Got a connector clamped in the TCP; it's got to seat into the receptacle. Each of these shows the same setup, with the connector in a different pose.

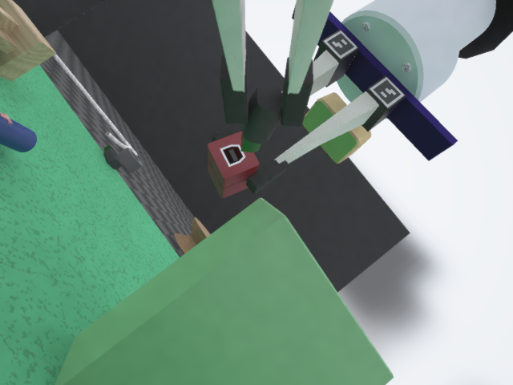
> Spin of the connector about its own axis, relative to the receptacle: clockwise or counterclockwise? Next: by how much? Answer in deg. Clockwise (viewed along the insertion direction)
28.8° clockwise
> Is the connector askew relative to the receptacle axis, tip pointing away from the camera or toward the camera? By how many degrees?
5.0° toward
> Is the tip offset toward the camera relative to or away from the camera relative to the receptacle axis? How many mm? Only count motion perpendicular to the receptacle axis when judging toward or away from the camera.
5.3 mm toward
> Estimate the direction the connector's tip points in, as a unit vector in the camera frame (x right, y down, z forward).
[-0.26, 0.38, 0.89]

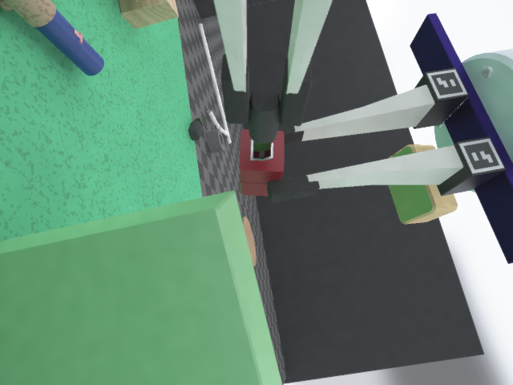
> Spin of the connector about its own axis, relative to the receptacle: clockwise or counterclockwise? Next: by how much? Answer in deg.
0.0°
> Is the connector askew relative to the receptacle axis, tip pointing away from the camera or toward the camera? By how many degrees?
0.0°
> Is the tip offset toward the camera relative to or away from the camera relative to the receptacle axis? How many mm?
0.0 mm
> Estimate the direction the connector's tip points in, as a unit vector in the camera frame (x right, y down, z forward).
[-0.03, 0.35, 0.94]

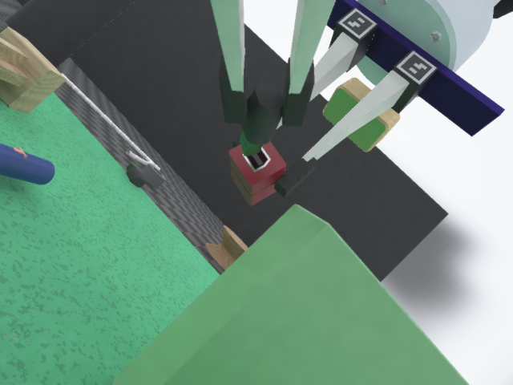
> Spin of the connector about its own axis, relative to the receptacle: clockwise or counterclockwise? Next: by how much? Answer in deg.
16.9° clockwise
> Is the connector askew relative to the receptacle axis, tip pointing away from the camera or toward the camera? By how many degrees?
7.9° toward
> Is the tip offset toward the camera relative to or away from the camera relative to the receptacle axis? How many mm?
1.0 mm toward
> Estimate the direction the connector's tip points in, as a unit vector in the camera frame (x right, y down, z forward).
[-0.25, 0.44, 0.86]

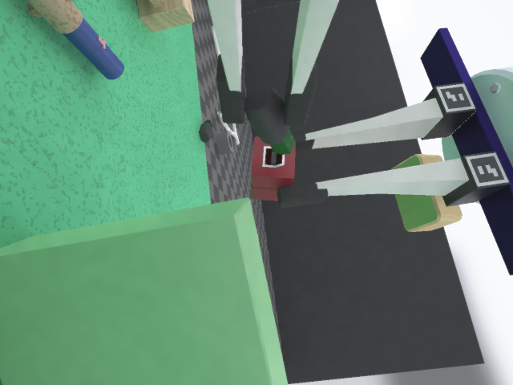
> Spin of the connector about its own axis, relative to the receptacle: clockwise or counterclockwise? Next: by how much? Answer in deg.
23.3° clockwise
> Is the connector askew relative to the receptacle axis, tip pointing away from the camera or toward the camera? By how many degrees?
2.4° toward
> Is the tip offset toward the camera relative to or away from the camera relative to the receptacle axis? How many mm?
1.3 mm toward
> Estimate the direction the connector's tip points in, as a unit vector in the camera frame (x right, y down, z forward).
[0.36, 0.43, 0.83]

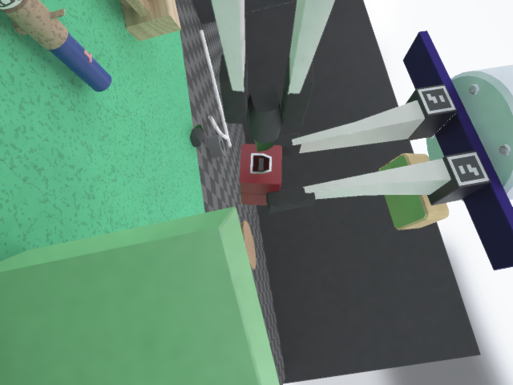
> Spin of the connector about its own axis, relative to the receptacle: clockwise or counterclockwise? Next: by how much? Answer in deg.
14.7° counterclockwise
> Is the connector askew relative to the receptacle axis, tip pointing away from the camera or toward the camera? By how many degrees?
0.9° away
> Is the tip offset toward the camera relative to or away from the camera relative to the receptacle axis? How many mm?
2.1 mm away
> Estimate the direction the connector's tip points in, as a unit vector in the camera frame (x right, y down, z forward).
[-0.01, 0.34, 0.94]

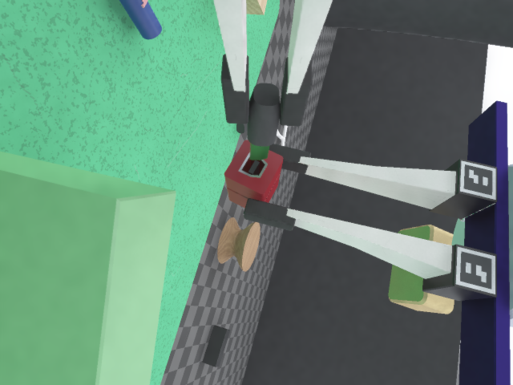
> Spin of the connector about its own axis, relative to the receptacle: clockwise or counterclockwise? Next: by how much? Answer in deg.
27.4° counterclockwise
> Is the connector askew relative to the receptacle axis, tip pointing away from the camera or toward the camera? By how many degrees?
11.9° toward
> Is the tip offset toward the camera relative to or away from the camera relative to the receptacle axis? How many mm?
3.0 mm away
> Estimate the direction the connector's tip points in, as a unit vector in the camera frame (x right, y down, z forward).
[-0.10, 0.53, 0.84]

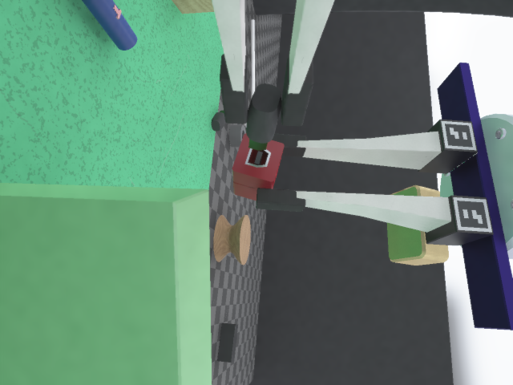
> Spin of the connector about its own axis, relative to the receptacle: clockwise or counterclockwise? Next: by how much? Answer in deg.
1.8° counterclockwise
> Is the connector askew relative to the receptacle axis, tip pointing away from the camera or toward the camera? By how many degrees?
0.4° away
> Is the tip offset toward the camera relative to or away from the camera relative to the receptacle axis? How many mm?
1.5 mm away
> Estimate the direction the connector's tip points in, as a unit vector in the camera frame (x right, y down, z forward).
[-0.09, 0.33, 0.94]

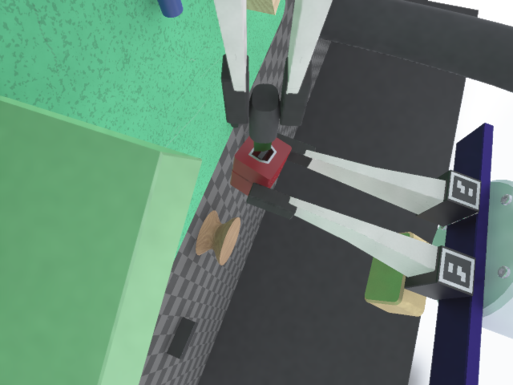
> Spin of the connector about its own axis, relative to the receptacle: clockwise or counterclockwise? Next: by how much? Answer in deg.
30.2° counterclockwise
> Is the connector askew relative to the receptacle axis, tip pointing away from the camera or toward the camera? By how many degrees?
2.4° away
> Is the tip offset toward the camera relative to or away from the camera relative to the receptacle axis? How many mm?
1.0 mm toward
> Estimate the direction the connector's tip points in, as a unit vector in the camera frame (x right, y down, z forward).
[-0.03, 0.35, 0.94]
